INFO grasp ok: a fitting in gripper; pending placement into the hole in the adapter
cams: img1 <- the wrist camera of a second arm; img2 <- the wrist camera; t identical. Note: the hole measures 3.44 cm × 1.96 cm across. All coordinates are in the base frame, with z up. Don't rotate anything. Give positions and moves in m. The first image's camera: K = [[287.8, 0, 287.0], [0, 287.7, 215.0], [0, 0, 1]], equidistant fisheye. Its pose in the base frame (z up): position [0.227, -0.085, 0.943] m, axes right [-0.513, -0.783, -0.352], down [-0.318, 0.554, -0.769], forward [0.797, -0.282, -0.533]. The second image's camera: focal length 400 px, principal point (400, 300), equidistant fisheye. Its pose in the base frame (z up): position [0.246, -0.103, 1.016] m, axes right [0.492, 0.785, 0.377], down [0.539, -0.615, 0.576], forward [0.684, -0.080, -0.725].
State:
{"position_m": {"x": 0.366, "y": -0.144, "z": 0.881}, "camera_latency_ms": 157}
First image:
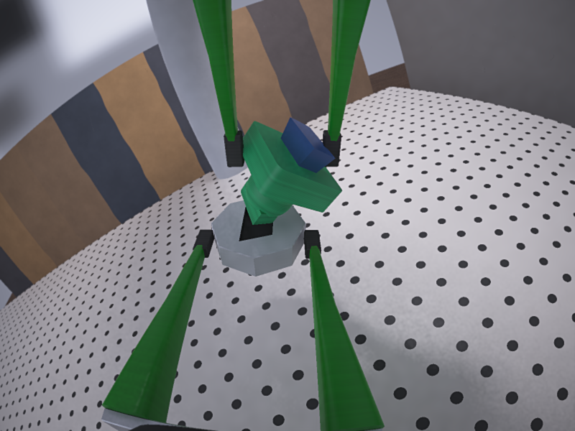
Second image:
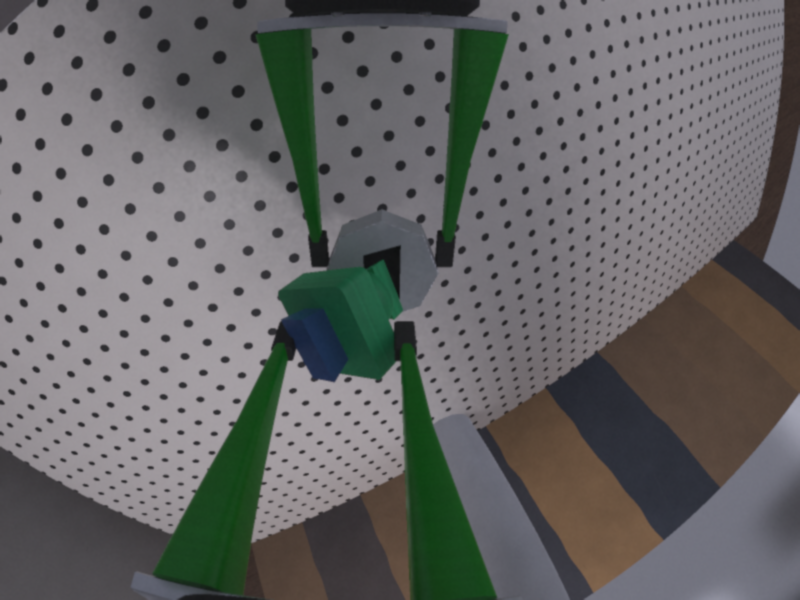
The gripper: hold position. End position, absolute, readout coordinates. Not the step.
{"x": 0.366, "y": -0.144, "z": 0.881}
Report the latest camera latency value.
157 ms
